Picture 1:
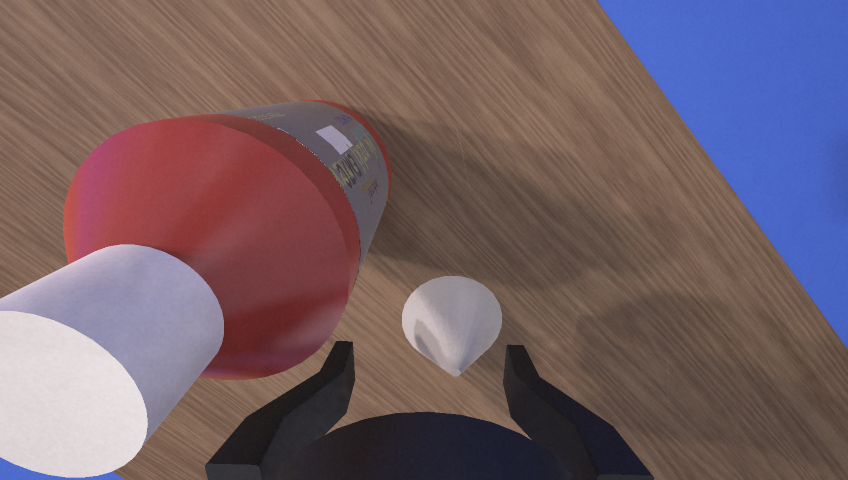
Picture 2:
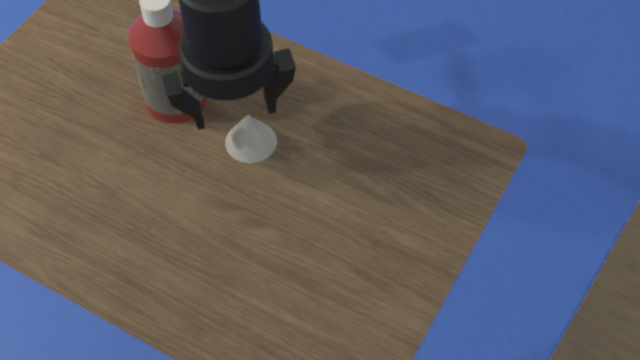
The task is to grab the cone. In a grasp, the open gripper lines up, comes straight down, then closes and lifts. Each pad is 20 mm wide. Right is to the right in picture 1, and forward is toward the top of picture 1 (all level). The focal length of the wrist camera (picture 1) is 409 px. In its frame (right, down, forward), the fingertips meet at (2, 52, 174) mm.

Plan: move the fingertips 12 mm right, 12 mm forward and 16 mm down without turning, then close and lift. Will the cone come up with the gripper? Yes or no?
No
